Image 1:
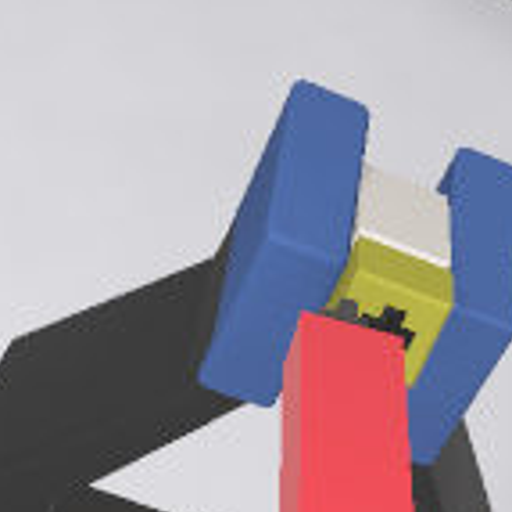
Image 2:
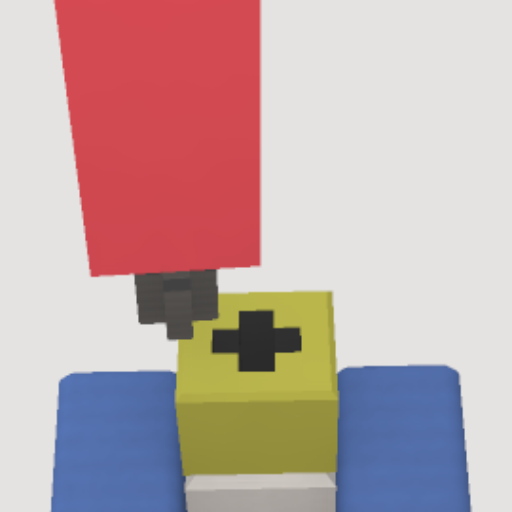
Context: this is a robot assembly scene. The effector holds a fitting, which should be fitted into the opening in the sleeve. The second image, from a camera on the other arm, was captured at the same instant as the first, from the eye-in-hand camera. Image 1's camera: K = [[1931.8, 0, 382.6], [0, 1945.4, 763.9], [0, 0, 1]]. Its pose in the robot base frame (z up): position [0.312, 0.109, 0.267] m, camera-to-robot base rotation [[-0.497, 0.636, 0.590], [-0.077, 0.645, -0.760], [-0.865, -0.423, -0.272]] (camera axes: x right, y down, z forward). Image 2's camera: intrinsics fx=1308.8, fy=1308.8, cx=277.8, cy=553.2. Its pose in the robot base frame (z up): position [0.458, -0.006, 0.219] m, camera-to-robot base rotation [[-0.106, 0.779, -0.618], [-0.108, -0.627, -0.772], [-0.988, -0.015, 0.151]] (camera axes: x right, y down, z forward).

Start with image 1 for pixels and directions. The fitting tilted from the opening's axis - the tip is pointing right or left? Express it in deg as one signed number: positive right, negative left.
-1.5
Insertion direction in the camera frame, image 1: [0.00, -0.69, 0.73]
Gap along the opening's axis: 1.8 mm
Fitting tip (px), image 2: (178, 314)
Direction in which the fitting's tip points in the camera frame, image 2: [-0.01, 0.62, 0.79]
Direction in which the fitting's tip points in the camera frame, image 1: [-0.02, -0.69, 0.72]
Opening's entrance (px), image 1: (385, 332)

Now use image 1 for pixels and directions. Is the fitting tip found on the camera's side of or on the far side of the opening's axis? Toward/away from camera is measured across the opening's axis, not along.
Camera's side
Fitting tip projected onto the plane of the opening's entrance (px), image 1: (341, 309)
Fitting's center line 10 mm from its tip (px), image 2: (169, 179)
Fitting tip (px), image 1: (341, 319)

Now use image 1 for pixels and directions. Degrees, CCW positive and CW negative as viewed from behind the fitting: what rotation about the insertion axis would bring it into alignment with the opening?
-5.5°

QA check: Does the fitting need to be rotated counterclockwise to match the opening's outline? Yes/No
No
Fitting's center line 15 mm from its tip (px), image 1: (343, 407)
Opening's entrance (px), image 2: (256, 340)
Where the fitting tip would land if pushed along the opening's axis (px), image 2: (180, 335)
